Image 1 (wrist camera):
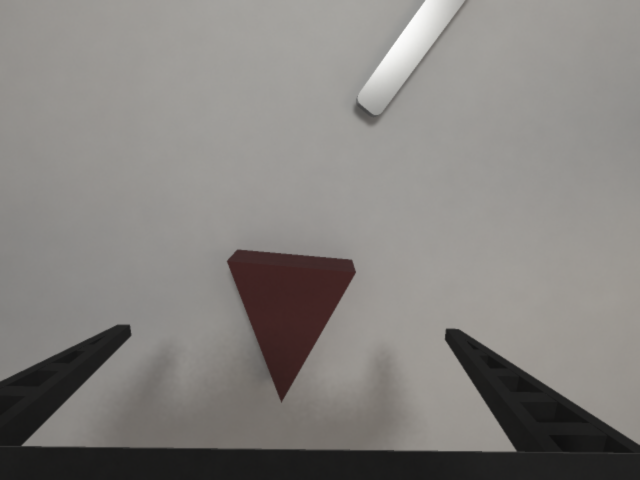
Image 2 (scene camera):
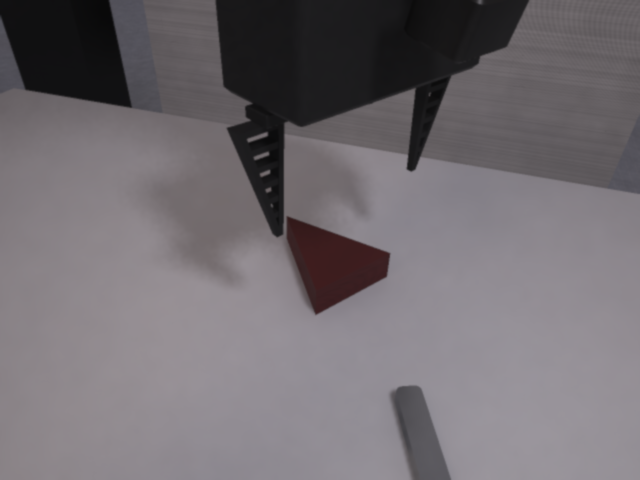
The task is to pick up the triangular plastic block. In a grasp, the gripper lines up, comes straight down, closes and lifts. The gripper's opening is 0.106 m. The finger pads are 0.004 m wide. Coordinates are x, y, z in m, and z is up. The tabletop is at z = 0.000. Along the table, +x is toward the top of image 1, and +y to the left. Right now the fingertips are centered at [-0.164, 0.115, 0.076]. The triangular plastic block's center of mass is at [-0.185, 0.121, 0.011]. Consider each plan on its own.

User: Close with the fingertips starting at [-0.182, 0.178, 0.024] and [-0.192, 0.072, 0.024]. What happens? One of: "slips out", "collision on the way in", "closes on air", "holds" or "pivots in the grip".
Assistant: closes on air

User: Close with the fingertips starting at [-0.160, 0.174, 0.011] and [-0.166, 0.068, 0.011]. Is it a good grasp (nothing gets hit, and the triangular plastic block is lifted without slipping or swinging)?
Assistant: Yes.

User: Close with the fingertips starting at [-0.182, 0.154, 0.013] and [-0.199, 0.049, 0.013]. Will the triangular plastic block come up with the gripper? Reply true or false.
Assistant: true

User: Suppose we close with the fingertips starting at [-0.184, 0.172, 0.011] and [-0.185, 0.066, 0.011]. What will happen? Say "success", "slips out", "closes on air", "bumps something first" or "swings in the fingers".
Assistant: success

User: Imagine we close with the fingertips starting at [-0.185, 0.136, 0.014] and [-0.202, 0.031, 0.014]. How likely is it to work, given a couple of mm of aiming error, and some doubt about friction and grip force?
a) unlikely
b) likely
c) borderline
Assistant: a

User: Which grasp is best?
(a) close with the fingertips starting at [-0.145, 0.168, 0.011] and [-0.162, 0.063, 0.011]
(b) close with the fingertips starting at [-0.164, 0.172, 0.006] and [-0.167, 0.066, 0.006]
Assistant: (b)

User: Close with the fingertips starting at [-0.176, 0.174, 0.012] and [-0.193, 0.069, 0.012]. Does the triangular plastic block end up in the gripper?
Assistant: Yes

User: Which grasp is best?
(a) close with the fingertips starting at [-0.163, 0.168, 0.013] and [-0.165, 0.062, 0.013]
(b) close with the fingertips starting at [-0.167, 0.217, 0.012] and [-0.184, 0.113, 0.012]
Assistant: (a)
